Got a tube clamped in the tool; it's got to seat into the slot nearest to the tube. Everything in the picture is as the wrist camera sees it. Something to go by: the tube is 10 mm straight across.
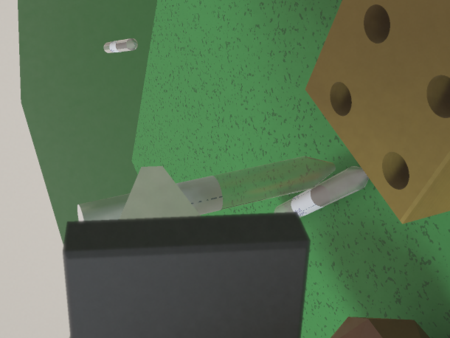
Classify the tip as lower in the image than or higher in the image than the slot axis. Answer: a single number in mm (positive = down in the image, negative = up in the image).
-5.4
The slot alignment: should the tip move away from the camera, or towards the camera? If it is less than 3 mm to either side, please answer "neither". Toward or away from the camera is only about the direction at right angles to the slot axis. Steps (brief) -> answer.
Tip at (333, 166), slot at (395, 170)
Gap along the axis ≈ 15.0 mm
Pushed straight in, it lands at (373, 157)
Its miss has a component of 17.7 px away from the camera
Scale that way ≈ 2.11 px/mm
Offset = 17.7 / 2.11 = 8.4 mm
Answer: Towards
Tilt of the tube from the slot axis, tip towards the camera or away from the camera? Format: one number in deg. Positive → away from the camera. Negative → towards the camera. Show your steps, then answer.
Tip at (333, 166)
50 mm back along its center line: (180, 200)
If it were straight, that would be at (183, 200)
The difference has a component of 3.1 px away from the camera
At about 1.22 px/mm, that's 3.1 / 1.22 = 2.5 mm
Its tail end leans asin(2.5 / 50) = 3° that way, so its tip points towards the camera
Answer: -3
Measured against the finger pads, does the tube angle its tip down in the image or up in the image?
Up
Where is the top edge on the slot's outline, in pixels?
(389, 152)
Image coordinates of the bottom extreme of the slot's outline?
(400, 189)
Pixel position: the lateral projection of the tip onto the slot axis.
(354, 180)
